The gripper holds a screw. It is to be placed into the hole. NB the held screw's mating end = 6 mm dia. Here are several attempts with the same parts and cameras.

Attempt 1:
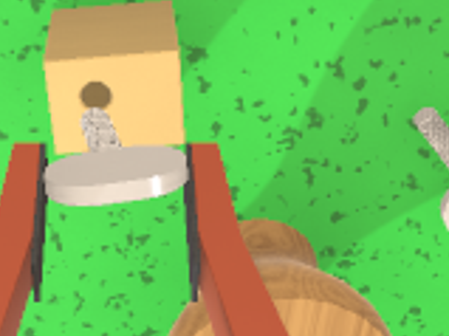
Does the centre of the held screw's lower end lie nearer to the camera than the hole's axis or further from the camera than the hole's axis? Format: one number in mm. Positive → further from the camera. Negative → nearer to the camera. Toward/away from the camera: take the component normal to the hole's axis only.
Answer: 0
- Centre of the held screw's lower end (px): (95, 121)
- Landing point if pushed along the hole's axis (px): (96, 97)

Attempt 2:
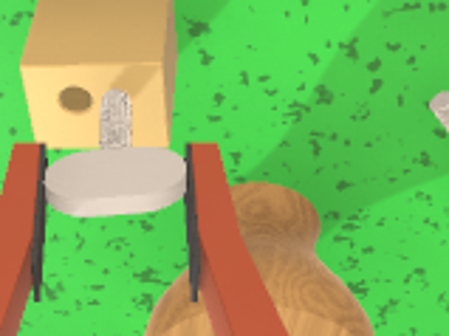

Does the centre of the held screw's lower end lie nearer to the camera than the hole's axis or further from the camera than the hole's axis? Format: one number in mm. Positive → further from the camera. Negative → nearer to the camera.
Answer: -3
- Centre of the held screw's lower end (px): (115, 102)
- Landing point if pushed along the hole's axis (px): (116, 98)

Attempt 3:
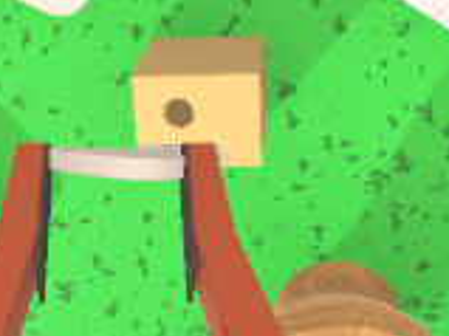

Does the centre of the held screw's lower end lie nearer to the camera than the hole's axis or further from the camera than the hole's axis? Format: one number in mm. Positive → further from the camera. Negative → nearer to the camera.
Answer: -2
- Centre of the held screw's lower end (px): (213, 158)
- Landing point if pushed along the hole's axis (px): (222, 114)

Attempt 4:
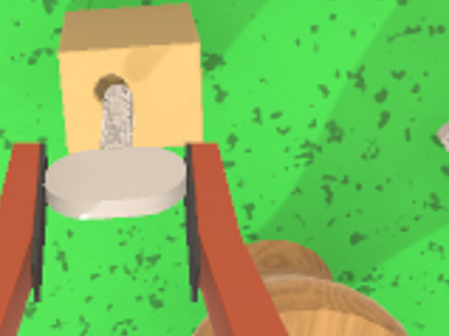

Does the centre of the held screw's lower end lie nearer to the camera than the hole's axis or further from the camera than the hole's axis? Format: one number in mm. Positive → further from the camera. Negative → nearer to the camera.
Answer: 0
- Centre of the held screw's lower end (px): (118, 97)
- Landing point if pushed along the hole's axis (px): (118, 91)

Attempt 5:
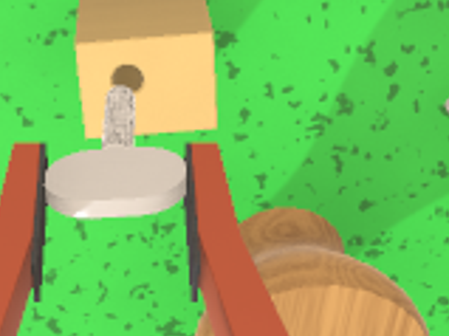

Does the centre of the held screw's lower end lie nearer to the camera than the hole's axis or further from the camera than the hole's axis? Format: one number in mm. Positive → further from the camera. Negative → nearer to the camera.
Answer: 0
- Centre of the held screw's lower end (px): (120, 98)
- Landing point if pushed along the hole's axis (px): (120, 79)

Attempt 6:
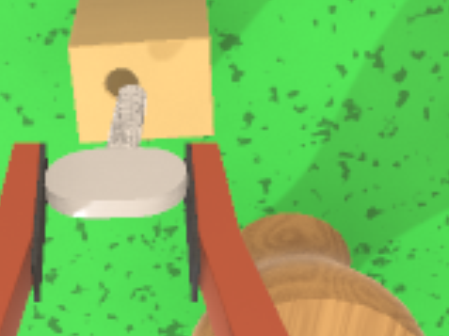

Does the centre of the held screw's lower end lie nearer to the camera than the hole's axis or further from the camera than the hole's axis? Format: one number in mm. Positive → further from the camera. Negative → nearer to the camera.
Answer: 0
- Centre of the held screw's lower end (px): (132, 97)
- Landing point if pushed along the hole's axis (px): (133, 86)

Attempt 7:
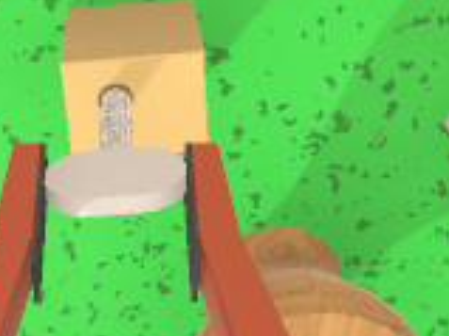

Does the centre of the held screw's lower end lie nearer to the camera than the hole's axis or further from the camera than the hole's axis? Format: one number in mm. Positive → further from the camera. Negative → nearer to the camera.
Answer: 0
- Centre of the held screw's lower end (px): (115, 102)
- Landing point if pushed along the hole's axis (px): (115, 100)

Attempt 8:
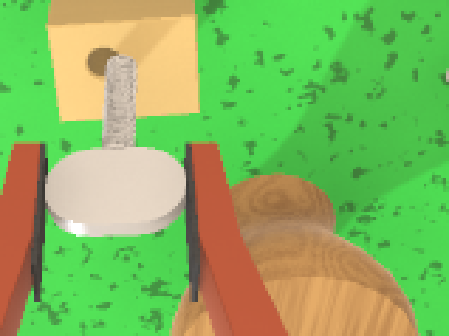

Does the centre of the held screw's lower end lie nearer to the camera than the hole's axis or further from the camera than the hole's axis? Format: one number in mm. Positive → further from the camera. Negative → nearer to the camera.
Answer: 0
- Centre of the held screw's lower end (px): (121, 65)
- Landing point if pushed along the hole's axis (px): (121, 63)
